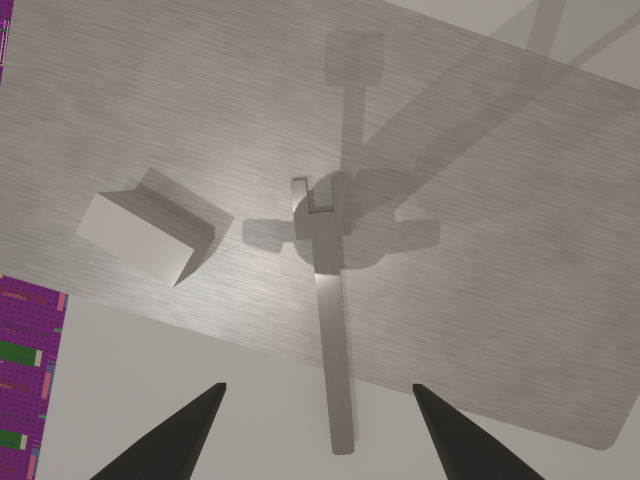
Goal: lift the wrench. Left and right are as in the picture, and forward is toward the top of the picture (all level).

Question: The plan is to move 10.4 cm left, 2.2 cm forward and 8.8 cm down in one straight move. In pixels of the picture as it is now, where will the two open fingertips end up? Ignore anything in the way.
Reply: [101, 280] and [224, 281]

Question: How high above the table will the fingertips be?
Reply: 7.2 cm

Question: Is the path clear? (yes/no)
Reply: yes
